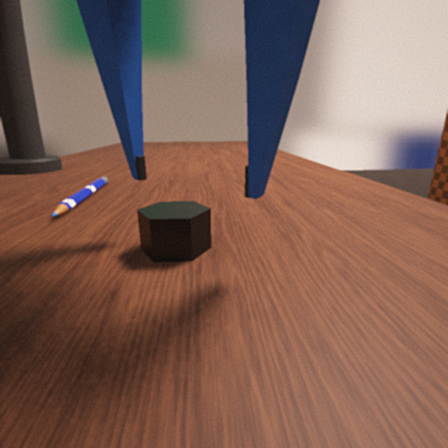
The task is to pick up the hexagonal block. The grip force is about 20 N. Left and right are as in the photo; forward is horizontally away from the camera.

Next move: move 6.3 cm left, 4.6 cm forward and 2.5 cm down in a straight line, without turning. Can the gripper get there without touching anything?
No.
